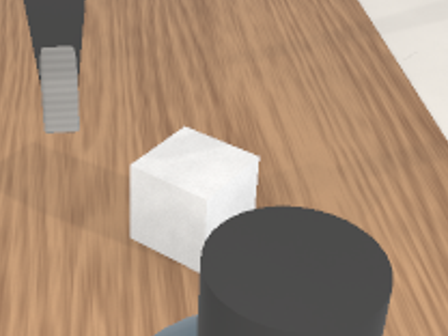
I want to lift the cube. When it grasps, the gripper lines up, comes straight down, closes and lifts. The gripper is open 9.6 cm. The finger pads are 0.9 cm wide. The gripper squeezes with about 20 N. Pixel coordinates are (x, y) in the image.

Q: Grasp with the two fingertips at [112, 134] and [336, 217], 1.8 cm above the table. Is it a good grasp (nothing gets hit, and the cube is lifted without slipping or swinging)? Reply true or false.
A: true
